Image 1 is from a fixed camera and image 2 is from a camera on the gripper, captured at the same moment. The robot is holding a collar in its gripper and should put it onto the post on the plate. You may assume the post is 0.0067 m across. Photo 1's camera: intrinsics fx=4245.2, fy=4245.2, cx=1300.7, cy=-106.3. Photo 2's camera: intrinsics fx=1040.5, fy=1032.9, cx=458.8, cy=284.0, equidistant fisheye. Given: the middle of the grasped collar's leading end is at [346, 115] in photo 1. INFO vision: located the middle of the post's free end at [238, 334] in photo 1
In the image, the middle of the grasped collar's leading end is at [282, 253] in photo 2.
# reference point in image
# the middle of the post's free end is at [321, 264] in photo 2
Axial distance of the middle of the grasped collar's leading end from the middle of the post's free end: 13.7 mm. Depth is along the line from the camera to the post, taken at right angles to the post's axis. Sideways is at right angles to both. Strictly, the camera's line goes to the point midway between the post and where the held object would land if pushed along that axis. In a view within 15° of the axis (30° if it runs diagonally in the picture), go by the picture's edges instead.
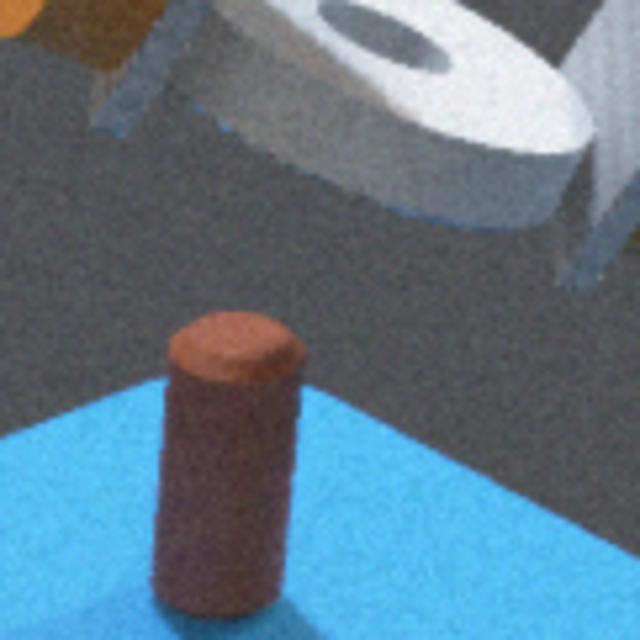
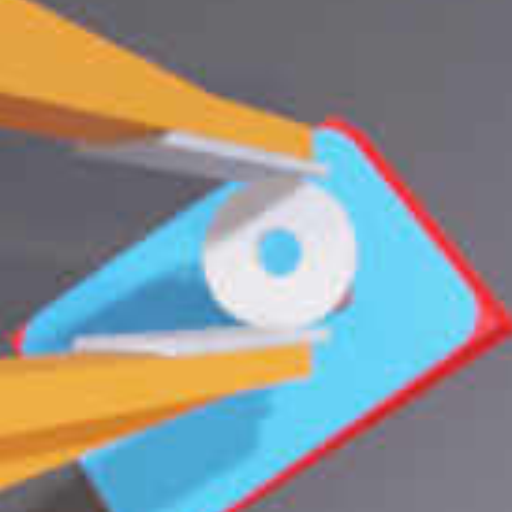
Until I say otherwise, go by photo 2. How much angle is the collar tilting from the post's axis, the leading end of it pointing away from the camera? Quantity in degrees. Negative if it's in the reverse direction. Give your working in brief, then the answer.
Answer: Leading end at [282, 253]
10 mm back along its center line: [271, 251]
If it were straight, that would be at [269, 226]
The difference has a component of 21.3 px toward the camera
At about 6.48 px/mm, that's 21.3 / 6.48 = 3.3 mm
Its back end leans asin(3.3 / 10) = 19° that way, so its leading end points away from the camera
=> +19
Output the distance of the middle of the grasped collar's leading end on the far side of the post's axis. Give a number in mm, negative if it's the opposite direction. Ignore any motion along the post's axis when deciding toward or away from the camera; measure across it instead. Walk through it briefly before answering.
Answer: Photo 2: leading end at [282, 253], post at [321, 264]
Photo 1: leading end at [346, 115], post at [238, 334]
Let g be the gap along the axis, d the offset away from photo 2's camera, and s the offset to the right in photo 2
s ≈ -4.7 mm
In photo 2 it looks 3.8 mm out along the axis: 0.4 g + 0.92 d + 0.03 s = 3.8
In photo 1 it looks 10.8 mm out along the axis: 0.89 g - 0.27 d + 0.38 s = 10.8
Solving: g = 13.6 mm, d = -1.6 mm
=> -1.6
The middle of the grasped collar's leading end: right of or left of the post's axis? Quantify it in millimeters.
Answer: Left, 4.7 mm
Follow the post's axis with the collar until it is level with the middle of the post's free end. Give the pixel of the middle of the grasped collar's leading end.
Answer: [299, 285]
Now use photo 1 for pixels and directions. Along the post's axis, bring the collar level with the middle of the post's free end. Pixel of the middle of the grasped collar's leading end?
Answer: [321, 366]
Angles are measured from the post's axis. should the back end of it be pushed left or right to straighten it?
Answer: left
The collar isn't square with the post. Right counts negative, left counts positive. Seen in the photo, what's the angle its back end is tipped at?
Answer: -20°
